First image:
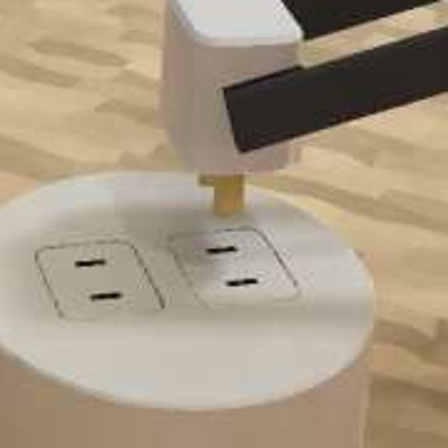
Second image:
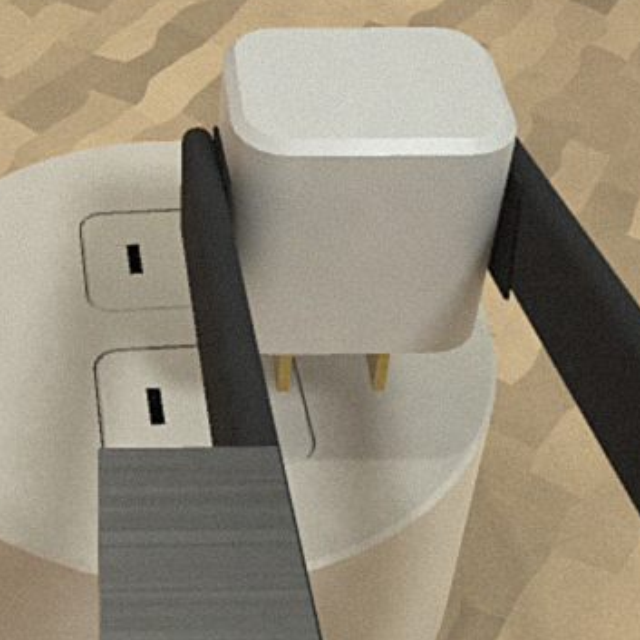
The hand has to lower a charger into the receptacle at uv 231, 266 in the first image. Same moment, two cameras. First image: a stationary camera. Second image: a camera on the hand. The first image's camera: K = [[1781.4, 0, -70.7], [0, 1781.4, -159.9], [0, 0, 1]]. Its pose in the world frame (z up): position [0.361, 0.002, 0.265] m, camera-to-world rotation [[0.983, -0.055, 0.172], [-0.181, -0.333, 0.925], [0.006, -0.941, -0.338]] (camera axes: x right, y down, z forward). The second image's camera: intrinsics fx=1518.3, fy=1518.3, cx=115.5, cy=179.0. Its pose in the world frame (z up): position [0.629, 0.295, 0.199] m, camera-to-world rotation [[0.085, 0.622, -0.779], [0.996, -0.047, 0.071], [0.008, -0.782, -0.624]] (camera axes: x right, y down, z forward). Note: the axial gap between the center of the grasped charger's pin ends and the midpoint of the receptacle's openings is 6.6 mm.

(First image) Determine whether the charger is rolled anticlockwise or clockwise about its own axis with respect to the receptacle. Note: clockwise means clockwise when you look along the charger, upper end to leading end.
Clockwise
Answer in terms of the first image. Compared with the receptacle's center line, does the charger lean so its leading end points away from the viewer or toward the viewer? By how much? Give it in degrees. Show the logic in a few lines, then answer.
Leading end at (219, 200)
30 mm back along its center line: (227, 81)
If it were straight, that would be at (227, 81)
The difference has a component of 0.0 px toward the viewer
At about 2.07 px/mm, that's 0.0 / 2.07 = 0.0 mm
Its upper end leans asin(0.0 / 30) = 0° that way
Answer: 0°
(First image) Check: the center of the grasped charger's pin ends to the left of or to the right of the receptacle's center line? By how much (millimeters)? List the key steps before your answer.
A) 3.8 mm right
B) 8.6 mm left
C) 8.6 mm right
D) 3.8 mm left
Leading end at (219, 200), receptacle at (231, 266)
Gap along the axis ≈ 6.6 mm
Pushed straight in, it lands at (217, 225)
Its miss has a component of 17.2 px to the left
Scale that way ≈ 4.56 px/mm
Offset = 17.2 / 4.56 = 3.8 mm
Answer: D
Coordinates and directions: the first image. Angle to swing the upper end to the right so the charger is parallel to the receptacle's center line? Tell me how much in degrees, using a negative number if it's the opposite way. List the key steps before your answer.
Leading end at (219, 200)
30 mm back along its center line: (227, 81)
If it were straight, that would be at (227, 81)
The difference has a component of 0.0 px to the right
At about 4.61 px/mm, that's 0.0 / 4.61 = 0.0 mm
Its upper end leans asin(0.0 / 30) = 0° that way
Answer: 0
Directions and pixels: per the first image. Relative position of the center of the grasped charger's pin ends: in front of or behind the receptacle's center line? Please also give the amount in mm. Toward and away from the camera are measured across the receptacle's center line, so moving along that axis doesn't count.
Behind, 16.0 mm
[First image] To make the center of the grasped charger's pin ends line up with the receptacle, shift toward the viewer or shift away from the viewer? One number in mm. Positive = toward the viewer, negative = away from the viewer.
+16.0
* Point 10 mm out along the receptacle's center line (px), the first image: (234, 226)
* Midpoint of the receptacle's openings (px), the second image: (201, 403)
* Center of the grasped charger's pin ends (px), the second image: (327, 375)
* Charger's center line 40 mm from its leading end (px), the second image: (359, 136)
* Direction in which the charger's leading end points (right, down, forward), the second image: [-0.01, 0.78, 0.62]
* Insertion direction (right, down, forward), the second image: [-0.01, 0.78, 0.62]
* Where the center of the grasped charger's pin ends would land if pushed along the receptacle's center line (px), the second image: (322, 409)
